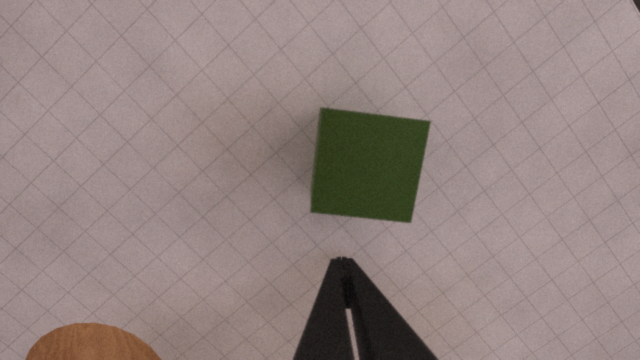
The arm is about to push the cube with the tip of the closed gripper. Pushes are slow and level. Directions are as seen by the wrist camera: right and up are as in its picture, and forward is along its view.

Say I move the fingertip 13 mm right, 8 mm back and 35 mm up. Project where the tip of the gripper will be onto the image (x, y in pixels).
(377, 182)

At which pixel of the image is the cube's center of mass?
(360, 159)

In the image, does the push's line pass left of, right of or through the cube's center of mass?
Right of it

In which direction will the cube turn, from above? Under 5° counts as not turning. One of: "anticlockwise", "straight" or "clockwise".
anticlockwise

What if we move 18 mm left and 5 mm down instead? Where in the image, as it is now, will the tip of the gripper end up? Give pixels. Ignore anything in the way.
(295, 284)
